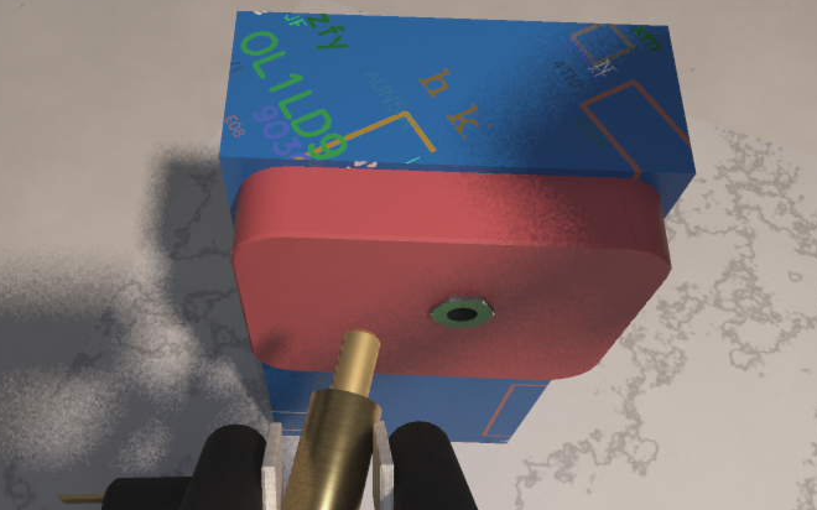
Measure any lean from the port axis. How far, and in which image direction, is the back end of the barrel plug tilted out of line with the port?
11° to the left
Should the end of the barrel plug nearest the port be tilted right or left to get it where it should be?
left
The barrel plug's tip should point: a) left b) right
a
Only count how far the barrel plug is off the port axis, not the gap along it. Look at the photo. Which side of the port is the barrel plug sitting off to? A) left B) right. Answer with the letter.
A
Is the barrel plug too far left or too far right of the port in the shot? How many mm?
Left, 16.6 mm
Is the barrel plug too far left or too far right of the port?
left
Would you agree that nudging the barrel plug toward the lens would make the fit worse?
Yes
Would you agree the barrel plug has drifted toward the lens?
Yes
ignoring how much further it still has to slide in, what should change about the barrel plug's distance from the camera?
make it farther
